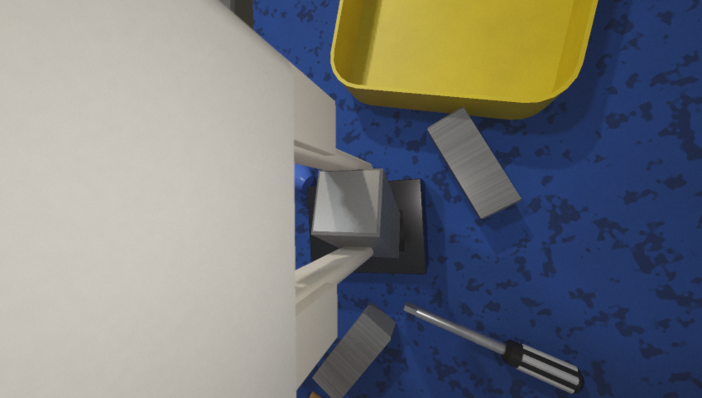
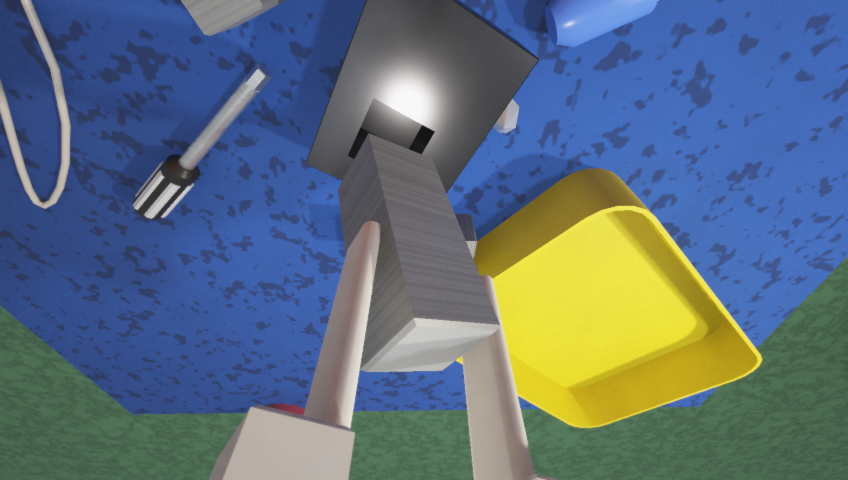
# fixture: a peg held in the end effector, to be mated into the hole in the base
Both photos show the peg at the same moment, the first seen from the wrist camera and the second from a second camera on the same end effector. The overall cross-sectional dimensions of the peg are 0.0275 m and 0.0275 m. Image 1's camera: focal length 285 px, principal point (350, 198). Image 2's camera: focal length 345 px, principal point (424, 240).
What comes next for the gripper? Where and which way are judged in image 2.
Swing the peg's rear end 16 deg to the left and 9 deg toward the viewer, pivoting on its tip. Roll it 3 deg anticlockwise, as seen from its rear end. Move the peg 1 mm toward the viewer. Then push it straight in.
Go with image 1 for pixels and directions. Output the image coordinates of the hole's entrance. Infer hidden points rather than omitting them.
(383, 230)
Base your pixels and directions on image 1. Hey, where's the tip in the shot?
(377, 235)
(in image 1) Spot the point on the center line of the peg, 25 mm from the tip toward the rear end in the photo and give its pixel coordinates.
(370, 226)
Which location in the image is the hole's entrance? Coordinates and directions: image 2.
(390, 144)
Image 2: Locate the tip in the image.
(384, 172)
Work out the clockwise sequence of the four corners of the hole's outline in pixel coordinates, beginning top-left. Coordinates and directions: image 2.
(373, 97), (435, 131), (404, 183), (347, 155)
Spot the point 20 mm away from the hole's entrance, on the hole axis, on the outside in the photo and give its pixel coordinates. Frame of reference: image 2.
(386, 164)
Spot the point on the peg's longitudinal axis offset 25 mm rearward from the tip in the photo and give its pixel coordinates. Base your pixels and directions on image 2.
(396, 217)
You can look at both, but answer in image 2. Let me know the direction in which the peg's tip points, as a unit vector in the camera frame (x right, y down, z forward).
[-0.24, -0.75, 0.61]
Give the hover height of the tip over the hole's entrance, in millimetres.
24
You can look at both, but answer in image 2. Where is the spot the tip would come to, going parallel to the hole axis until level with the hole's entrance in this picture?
(389, 146)
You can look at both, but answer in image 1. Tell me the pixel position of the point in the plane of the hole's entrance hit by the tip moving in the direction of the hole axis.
(385, 230)
